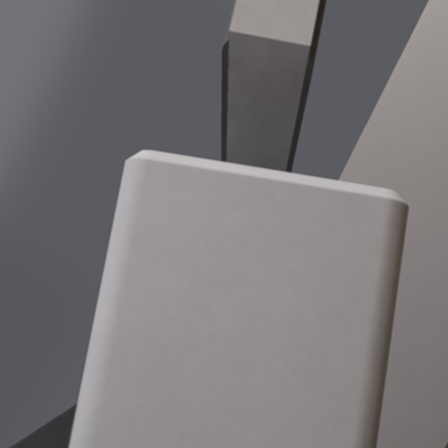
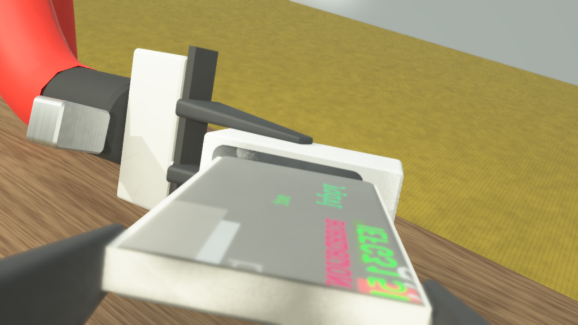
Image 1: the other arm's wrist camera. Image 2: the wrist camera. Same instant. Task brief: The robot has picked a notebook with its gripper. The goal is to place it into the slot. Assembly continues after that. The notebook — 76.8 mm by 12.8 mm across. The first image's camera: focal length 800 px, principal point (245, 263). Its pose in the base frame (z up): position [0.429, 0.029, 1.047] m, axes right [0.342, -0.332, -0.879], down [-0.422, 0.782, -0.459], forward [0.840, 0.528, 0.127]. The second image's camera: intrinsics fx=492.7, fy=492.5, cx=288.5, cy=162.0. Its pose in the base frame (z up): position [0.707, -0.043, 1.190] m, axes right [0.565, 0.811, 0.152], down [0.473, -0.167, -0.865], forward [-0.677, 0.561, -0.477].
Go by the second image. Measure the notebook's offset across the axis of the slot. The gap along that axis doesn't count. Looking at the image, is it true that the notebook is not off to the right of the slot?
No

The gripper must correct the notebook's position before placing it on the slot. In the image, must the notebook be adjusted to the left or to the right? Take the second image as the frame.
To the left

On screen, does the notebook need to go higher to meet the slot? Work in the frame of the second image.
Yes

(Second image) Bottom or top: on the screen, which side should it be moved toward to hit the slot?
top

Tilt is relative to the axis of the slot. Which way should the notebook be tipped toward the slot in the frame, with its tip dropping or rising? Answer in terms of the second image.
dropping

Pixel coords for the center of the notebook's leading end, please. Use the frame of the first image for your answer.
(256, 161)

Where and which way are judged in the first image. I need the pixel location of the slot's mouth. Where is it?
(239, 243)

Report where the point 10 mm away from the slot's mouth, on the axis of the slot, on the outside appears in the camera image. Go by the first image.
(249, 184)

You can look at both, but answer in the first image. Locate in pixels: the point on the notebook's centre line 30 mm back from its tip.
(286, 18)

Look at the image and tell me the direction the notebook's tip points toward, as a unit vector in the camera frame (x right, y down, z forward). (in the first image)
[-0.19, 0.94, -0.30]

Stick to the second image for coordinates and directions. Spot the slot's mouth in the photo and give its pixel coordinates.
(285, 172)

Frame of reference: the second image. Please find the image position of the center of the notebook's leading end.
(295, 182)

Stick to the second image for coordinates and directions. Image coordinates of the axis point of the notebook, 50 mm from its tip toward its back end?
(287, 211)

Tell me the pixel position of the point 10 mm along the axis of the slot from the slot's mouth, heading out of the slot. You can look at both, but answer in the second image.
(280, 175)

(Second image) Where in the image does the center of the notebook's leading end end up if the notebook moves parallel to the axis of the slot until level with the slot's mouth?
(301, 176)

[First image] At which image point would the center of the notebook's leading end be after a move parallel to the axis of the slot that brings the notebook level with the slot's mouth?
(241, 252)

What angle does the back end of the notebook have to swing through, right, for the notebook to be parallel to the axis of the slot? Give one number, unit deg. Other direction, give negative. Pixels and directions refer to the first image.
-2

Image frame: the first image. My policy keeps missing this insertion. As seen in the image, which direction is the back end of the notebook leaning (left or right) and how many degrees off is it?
Right, 2 degrees
